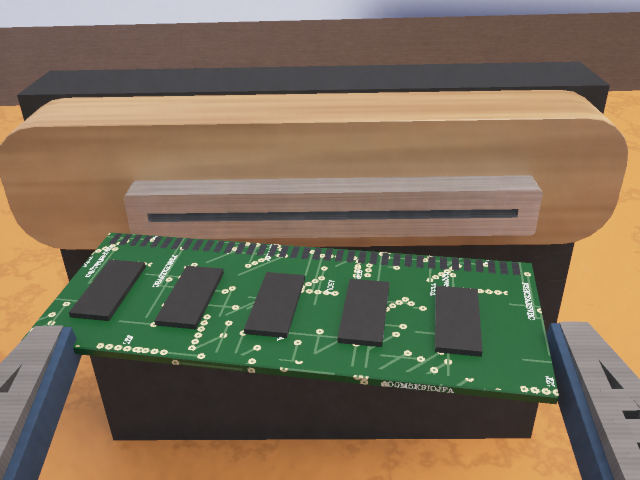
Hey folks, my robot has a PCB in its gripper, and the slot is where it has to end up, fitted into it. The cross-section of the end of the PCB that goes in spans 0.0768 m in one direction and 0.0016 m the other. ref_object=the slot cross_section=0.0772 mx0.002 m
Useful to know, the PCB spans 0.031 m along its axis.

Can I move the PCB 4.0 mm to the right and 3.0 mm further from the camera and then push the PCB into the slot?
No. Swing the PCB's tail end 9° to the right and 2° nearer to the camera, pivoting on its leading end. Then make that move, and guide it straight in.
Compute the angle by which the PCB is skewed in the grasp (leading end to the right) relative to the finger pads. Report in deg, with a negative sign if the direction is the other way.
9
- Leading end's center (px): [310, 250]
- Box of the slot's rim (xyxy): [153, 209, 512, 222]
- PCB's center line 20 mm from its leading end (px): [287, 322]
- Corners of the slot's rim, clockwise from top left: [153, 213], [512, 209], [511, 217], [154, 222]
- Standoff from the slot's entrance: 18.5 mm
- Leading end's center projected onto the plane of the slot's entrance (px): [312, 202]
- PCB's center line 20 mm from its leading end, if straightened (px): [307, 319]
